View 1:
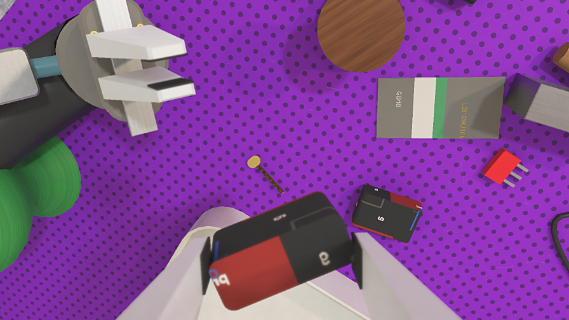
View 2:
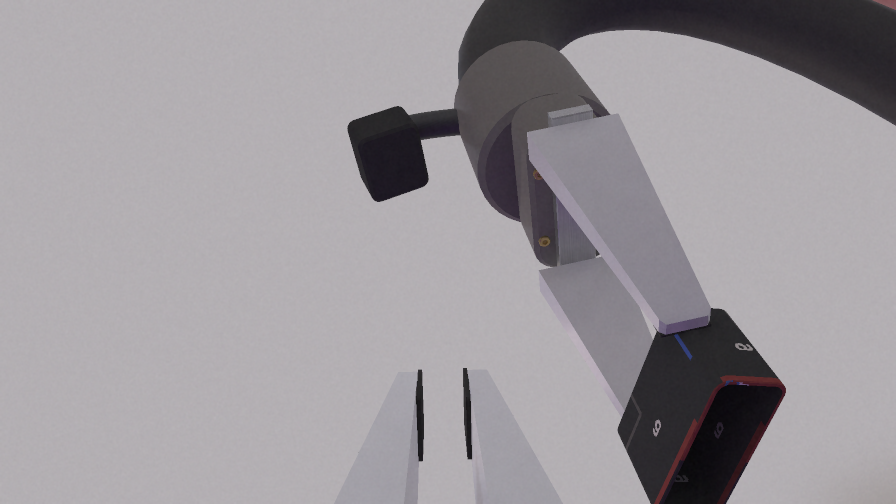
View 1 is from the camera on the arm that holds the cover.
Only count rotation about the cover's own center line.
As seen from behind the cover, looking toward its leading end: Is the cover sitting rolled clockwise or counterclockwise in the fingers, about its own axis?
counterclockwise
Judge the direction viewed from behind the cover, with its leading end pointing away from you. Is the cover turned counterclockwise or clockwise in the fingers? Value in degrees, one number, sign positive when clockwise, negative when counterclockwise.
-19
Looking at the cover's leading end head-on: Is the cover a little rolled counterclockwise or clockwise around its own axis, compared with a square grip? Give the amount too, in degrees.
19 degrees clockwise
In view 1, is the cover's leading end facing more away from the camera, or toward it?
away
